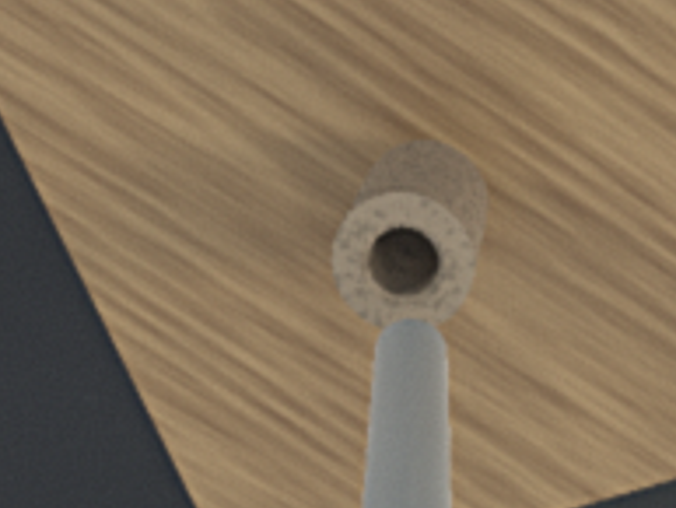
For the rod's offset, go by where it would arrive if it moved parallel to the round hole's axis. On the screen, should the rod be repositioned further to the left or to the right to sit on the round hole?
It should be repositioned further to the left.

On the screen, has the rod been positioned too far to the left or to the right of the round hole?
It has been positioned too far to the right.

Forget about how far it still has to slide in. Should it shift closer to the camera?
Yes

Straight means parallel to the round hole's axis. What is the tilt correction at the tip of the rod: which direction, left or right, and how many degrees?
Right, 6°

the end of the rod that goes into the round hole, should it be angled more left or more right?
right
